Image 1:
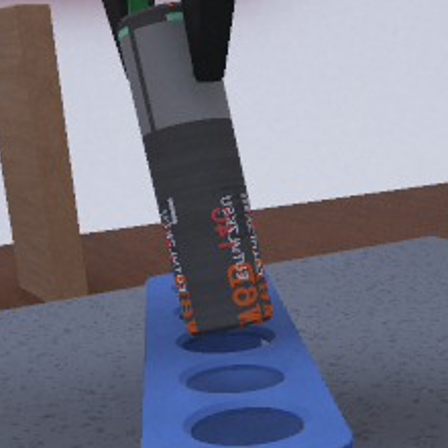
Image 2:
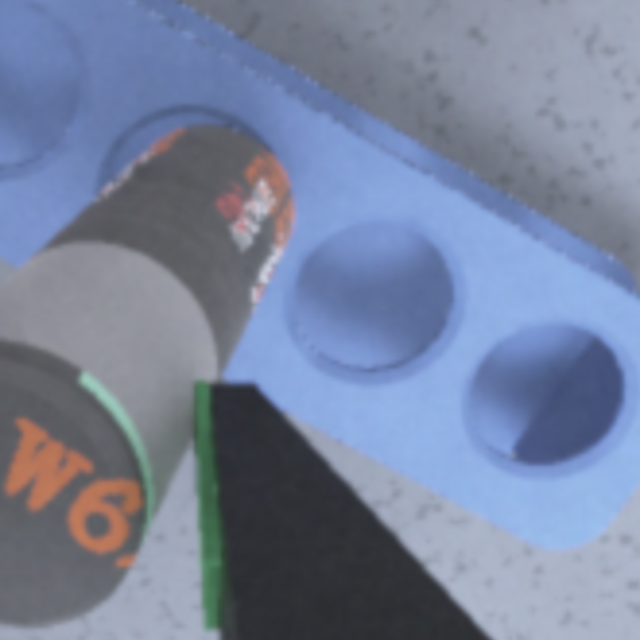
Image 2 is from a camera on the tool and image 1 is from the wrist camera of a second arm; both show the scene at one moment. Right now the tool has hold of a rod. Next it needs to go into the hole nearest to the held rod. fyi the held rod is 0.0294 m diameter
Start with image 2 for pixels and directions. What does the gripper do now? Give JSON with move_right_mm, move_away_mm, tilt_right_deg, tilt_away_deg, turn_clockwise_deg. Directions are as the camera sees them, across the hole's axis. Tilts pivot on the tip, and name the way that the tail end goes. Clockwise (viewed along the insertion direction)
{"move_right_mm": -3.8, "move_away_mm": -0.3, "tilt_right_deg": 14, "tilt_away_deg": 1, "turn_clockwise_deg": 0}
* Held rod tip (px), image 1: [231, 327]
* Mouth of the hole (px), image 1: [225, 338]
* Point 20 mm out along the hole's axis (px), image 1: [220, 279]
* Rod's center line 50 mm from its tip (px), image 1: [197, 175]
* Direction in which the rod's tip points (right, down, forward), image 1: [0.20, 0.96, 0.18]
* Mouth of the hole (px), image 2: [189, 197]
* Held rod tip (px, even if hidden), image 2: [212, 204]
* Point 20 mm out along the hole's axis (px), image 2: [192, 233]
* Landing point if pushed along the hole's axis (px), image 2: [211, 197]
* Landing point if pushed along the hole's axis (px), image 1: [232, 340]
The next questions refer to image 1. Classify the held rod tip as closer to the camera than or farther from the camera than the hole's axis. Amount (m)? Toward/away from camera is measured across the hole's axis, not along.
Closer, 0.0031 m
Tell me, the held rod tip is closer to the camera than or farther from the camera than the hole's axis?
Closer
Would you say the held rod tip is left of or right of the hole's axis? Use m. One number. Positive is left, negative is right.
-0.0021
